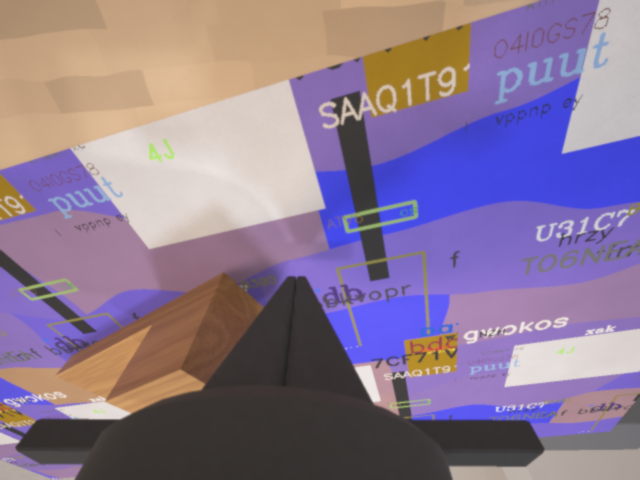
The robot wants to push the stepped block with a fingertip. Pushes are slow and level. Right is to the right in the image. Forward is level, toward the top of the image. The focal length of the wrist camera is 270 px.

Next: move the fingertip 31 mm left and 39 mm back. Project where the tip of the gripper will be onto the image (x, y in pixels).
(233, 345)

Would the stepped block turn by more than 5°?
Yes.
